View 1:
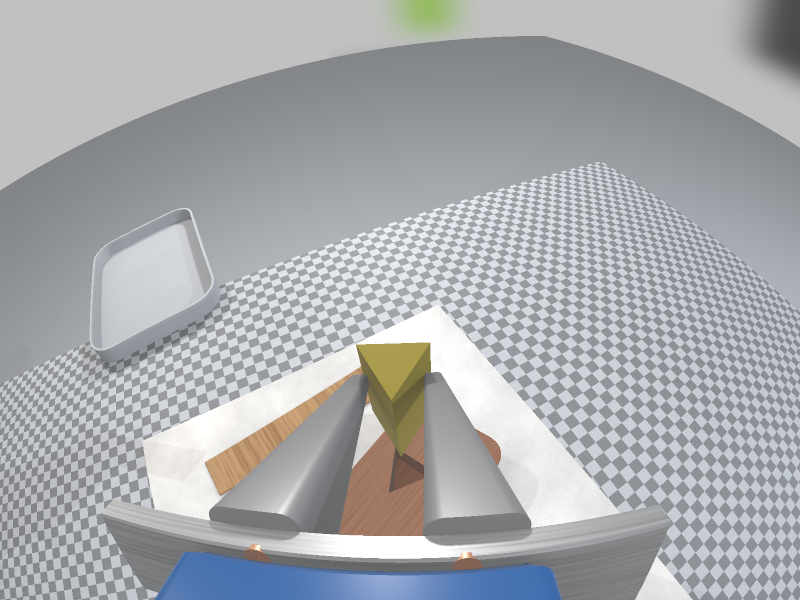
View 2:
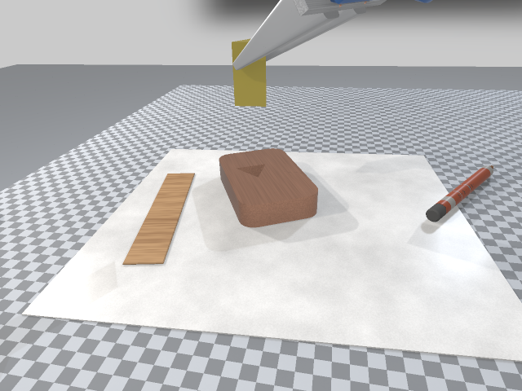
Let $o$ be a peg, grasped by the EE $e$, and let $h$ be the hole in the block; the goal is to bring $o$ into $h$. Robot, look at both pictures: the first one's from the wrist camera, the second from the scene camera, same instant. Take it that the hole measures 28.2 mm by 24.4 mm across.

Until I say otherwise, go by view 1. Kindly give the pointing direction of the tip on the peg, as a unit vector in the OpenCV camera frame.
[0.07, 0.69, 0.72]
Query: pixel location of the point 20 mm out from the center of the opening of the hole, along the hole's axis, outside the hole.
(404, 457)
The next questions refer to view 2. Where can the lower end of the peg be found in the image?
(251, 103)
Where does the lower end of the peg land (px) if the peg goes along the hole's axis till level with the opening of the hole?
(254, 169)
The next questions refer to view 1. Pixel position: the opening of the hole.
(406, 470)
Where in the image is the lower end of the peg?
(401, 425)
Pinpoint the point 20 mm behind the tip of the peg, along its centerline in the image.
(398, 402)
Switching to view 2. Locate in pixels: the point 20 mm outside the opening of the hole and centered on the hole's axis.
(252, 149)
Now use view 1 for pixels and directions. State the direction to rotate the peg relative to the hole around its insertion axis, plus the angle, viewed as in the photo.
clockwise, 36°
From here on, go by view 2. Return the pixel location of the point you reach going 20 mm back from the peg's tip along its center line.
(251, 78)
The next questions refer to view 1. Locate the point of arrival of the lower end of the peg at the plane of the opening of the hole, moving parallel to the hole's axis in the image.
(408, 471)
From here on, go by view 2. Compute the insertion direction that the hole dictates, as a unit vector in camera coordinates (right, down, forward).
[0.03, 0.88, 0.48]
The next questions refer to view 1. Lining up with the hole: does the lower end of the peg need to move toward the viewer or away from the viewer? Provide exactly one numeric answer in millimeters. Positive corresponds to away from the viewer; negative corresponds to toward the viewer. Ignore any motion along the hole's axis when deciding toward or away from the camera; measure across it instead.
+1
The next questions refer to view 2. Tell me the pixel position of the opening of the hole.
(253, 169)
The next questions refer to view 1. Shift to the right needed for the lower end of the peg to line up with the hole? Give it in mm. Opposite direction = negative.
-1
